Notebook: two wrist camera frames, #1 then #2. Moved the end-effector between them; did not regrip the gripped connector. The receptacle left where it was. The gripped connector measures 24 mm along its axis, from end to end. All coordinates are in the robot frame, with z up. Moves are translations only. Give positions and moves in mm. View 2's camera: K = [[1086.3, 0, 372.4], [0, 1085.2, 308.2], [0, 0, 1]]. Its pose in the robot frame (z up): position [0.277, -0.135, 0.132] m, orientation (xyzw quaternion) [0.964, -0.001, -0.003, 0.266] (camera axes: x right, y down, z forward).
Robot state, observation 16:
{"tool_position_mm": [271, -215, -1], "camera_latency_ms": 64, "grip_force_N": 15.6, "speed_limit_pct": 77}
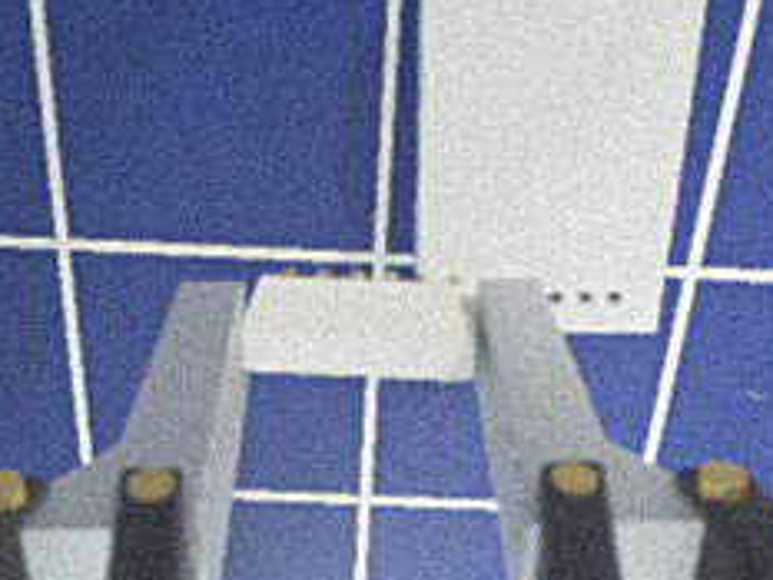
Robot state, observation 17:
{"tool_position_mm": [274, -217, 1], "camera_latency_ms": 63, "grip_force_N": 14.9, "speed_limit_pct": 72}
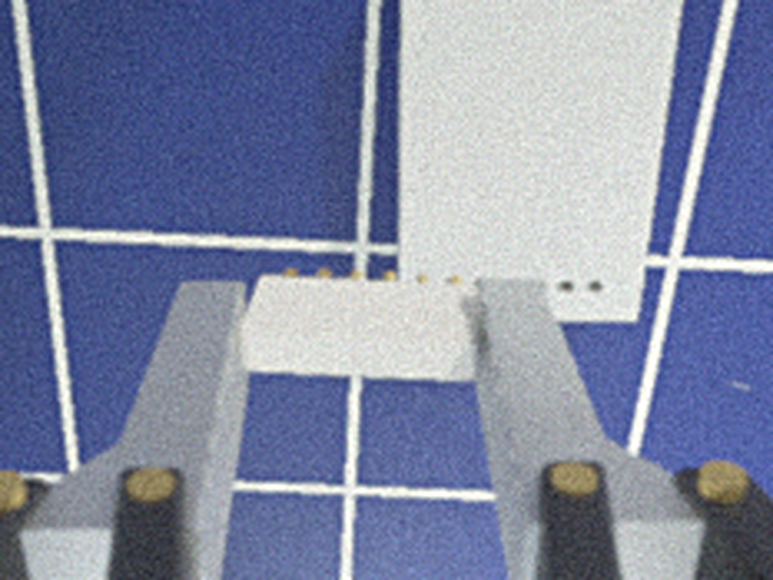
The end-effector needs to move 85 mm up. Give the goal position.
[274, -217, 86]

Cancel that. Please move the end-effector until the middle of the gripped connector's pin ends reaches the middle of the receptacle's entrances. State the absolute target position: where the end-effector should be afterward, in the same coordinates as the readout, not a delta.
[300, -230, -19]
